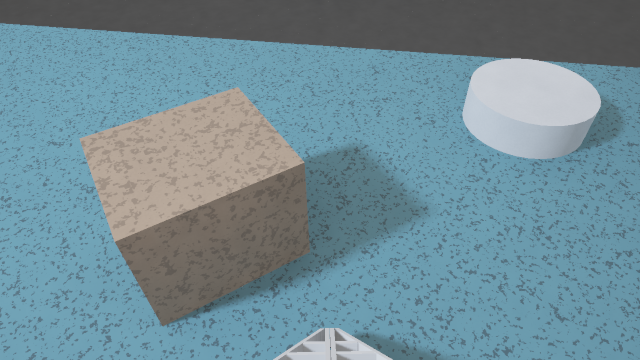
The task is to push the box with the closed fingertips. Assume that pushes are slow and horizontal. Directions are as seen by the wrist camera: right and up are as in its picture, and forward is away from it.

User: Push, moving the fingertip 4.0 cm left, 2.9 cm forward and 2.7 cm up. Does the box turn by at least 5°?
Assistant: No
